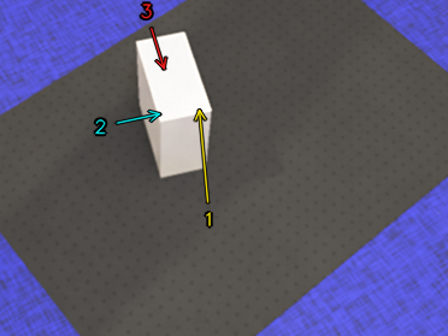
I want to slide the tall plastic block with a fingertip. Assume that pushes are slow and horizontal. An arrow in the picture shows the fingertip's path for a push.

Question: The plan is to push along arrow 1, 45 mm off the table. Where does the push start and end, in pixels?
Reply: From (207, 202) to (199, 110)

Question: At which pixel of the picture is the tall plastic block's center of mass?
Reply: (172, 107)

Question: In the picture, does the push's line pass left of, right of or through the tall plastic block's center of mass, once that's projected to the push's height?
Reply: Right of it

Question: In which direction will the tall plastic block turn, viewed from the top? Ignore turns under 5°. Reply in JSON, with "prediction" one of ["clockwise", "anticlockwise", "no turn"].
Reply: {"prediction": "anticlockwise"}
